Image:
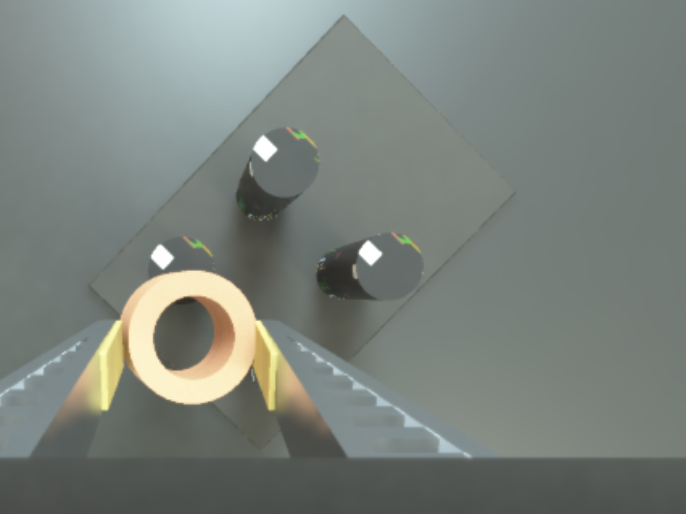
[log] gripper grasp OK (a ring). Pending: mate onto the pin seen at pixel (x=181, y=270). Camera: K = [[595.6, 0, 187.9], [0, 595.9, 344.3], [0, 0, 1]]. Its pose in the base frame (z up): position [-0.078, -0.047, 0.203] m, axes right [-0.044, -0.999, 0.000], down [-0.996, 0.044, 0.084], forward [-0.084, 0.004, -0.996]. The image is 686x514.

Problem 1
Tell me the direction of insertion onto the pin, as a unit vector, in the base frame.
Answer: [0.00, 0.00, -1.00]
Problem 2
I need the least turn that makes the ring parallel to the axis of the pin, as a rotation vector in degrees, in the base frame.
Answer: [-14, 1, 0]
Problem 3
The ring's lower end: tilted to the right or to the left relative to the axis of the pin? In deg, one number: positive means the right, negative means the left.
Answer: -14
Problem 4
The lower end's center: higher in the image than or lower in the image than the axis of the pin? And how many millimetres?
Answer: 15.4 mm lower
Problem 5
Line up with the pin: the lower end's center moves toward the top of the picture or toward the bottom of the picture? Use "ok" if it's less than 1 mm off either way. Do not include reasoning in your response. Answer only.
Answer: Up
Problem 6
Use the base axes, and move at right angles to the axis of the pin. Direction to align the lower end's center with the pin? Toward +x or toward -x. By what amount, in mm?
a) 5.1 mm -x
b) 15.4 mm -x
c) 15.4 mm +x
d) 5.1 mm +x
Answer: c
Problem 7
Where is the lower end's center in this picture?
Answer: (178, 332)
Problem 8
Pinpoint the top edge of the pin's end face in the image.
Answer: (181, 236)
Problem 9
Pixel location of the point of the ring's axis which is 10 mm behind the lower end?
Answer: (188, 335)
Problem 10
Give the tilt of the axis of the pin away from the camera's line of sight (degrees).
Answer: 2
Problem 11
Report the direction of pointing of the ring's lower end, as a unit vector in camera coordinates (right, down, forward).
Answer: [-0.25, -0.09, 0.96]
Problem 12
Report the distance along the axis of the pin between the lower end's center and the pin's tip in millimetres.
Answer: Can't tell exactly when looking along the axis: about 0 to 15 mm. A look from the side would settle it.
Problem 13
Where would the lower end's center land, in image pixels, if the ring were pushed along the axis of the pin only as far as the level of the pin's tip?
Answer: (178, 331)
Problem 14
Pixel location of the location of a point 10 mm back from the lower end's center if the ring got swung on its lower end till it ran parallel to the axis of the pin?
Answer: (177, 335)
